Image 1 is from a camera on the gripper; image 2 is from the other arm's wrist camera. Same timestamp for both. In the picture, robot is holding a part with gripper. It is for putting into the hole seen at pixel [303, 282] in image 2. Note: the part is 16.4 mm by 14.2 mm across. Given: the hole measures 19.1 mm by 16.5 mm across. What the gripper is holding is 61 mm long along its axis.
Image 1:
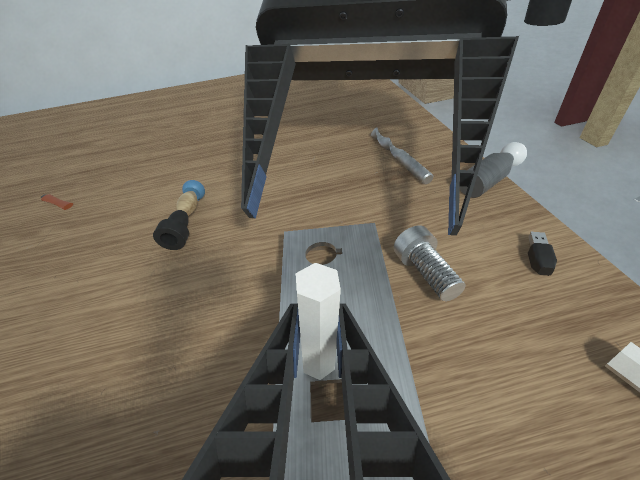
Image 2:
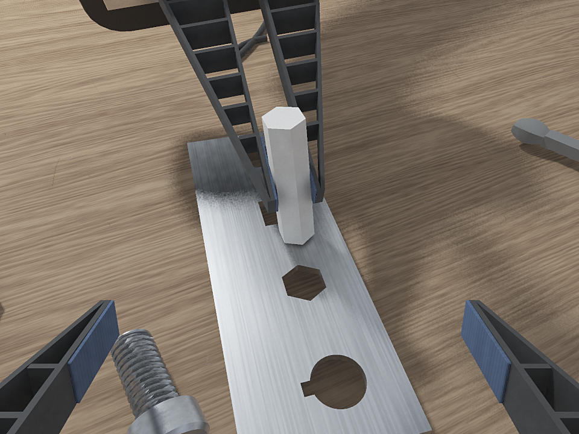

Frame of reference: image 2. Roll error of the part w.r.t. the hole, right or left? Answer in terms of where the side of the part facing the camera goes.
Right
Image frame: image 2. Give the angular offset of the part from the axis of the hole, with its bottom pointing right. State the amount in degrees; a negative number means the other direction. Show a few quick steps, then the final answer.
Bottom at [296, 232]
50 mm back along its center line: [286, 142]
If it were straight, that would be at [299, 141]
The difference has a component of 12.8 px left
At about 2.65 px/mm, that's 12.8 / 2.65 = 4.8 mm
Its back end leans asin(4.8 / 50) = 6° that way, so its bottom points right
Answer: 6
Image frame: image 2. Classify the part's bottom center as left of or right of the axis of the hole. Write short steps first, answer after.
Bottom at [296, 232], hole at [303, 282]
Gap along the axis ≈ 0.9 mm
Pushed straight in, it lands at [296, 233]
Its miss has a component of 9.0 px left
Scale that way ≈ 2.31 px/mm
Offset = 9.0 / 2.31 = 3.9 mm
Answer: Left
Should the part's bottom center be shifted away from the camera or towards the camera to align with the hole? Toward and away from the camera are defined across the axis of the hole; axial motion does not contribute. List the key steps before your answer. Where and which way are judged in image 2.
Image 2: bottom at [296, 232], hole at [303, 282]
Image 1: bottom at [318, 362], hole at [324, 313]
Let g be the gap along the axis, d the offset away from image 2's camera, and s the offset to the right in image 2
s ≈ -3.9 mm
In image 2 it looks 22.2 mm out along the axis: 0.6 g + 0.8 d + 0.01 s = 22.2
In image 1 it looks -21.6 mm out along the axis: 0.56 g - 0.77 d + 0.3 s = -21.6
Solving: g = 0.9 mm, d = 27.2 mm
Answer: Towards
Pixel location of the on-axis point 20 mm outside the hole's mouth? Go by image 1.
[321, 289]
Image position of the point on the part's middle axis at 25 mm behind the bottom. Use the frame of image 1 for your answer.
[318, 335]
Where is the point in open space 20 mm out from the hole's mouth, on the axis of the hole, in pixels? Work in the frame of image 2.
[305, 250]
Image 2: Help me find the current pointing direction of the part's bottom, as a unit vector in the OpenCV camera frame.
[0.08, 0.71, 0.70]
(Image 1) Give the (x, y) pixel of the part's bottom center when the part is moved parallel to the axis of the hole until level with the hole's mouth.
[318, 363]
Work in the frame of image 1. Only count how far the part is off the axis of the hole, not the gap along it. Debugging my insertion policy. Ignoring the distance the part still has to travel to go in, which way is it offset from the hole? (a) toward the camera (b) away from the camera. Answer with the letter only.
a
